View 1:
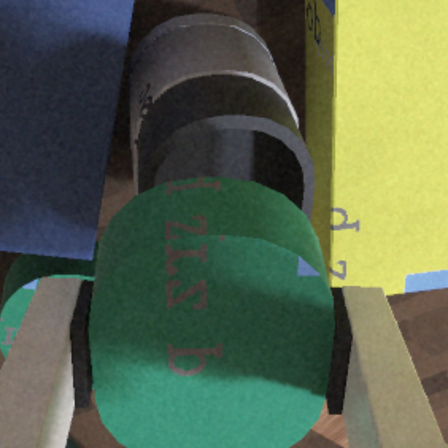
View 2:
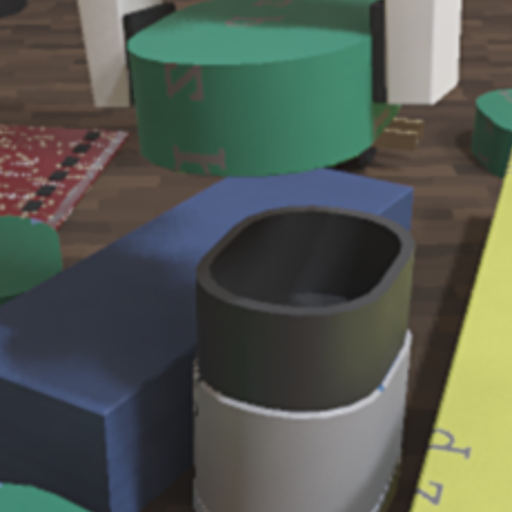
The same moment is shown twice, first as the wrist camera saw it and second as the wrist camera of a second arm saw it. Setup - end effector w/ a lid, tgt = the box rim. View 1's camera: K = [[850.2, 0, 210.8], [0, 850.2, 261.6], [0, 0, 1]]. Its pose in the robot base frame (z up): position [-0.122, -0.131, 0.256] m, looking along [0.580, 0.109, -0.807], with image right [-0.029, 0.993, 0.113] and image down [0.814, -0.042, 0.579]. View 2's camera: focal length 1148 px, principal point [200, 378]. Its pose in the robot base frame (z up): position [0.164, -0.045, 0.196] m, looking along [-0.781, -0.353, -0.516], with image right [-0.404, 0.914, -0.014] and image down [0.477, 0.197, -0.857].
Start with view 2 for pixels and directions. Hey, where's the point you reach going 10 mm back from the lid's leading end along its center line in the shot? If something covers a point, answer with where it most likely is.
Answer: [269, 69]

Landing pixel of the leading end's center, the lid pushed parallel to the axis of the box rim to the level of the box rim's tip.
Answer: [270, 253]

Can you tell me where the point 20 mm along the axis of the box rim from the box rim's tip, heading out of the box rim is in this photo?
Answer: [311, 153]

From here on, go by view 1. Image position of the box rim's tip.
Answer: [227, 219]

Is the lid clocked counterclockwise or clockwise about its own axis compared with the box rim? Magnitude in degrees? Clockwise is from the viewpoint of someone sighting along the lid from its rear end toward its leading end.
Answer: counterclockwise, 1.1 degrees

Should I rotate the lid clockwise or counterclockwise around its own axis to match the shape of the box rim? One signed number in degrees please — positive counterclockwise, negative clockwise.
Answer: -1.1

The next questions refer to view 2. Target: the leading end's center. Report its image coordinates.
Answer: [272, 125]

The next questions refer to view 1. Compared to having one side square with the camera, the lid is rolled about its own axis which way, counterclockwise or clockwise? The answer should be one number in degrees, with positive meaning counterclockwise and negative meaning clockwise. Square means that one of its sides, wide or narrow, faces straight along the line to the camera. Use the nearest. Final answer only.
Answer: -2.8

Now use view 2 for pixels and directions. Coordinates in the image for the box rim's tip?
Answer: [307, 255]

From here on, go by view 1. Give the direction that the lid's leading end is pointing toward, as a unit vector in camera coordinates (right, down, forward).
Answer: [-0.03, -0.58, 0.81]

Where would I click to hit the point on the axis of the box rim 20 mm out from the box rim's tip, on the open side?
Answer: [240, 275]

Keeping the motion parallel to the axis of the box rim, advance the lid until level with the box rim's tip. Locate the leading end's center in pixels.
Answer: [195, 227]

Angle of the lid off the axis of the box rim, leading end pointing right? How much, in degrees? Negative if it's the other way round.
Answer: 4.4

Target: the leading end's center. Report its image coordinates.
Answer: [208, 299]

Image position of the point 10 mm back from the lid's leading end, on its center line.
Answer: [210, 333]

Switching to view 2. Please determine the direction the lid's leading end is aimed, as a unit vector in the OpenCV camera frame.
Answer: [0.09, 0.87, 0.49]

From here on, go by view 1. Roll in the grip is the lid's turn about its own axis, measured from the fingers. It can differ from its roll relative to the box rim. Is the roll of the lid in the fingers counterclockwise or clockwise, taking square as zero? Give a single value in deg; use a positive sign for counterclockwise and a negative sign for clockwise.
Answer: 1.0

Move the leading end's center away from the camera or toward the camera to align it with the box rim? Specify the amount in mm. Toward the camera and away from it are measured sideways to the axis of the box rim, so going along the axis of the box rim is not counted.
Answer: toward, 0.4 mm

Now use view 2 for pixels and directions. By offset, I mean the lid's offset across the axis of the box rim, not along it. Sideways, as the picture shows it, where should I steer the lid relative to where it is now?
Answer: Further right

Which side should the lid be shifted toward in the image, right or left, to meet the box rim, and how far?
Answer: Right, 7.1 mm
